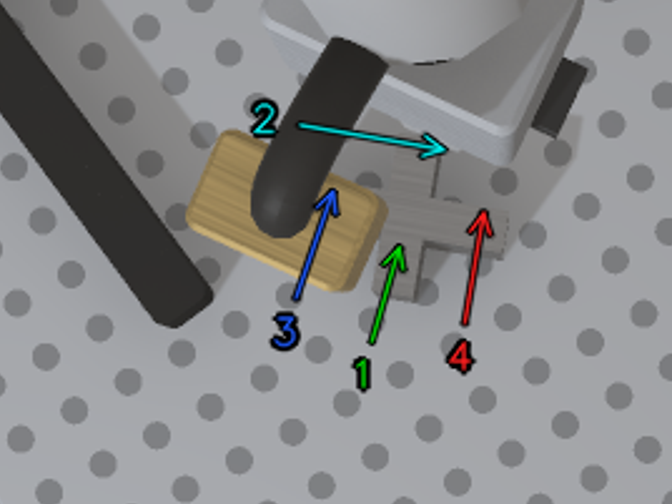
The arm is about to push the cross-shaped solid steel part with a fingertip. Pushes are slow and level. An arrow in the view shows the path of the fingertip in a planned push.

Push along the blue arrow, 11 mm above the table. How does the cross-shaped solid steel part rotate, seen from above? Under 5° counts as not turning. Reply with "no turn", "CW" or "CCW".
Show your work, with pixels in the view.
The push goes from [296, 298] to [332, 191].
In the view, it goes mostly up.
The center of mass is at [407, 220].
The push's line passes left of the center of mass.
Pushing up, left of the center of mass, turns it clockwise.
Answer: CW
